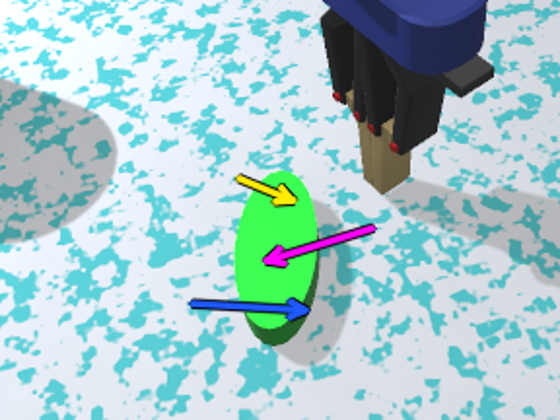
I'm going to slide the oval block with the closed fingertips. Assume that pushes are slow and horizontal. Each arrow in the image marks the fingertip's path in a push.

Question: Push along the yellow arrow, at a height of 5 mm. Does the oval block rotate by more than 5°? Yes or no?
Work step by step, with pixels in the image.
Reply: The push goes from (239, 178) to (292, 200).
In the image, it goes mostly right.
The center of mass is at (278, 254).
The push's line passes above the center of mass.
Pushing right, above the center of mass, turns it clockwise.
Answer: Yes
